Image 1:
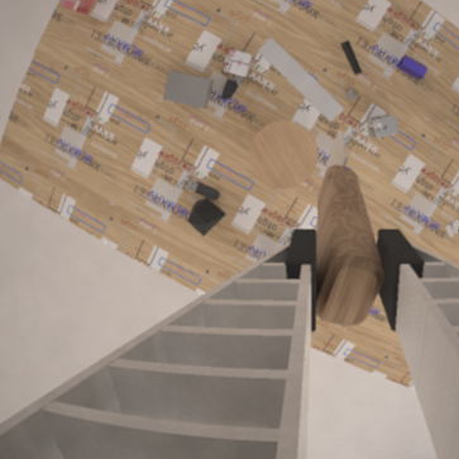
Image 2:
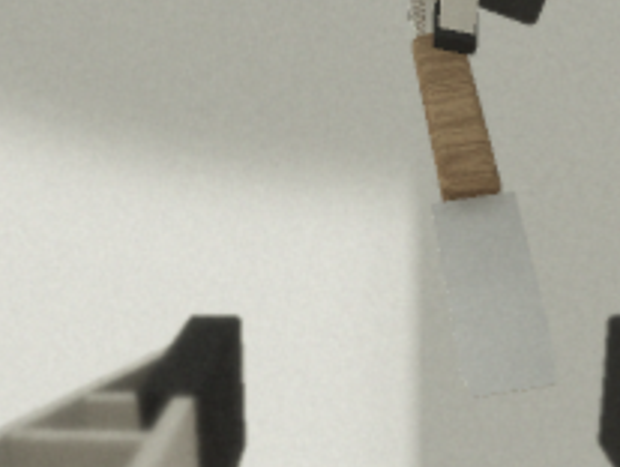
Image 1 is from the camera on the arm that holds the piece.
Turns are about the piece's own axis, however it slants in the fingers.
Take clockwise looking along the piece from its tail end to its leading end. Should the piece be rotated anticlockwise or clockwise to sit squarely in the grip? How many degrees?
anticlockwise, 17 degrees

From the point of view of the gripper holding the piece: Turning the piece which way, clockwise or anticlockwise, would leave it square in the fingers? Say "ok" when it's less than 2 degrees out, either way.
anticlockwise

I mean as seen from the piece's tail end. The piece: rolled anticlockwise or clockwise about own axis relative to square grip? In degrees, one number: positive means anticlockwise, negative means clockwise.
-17
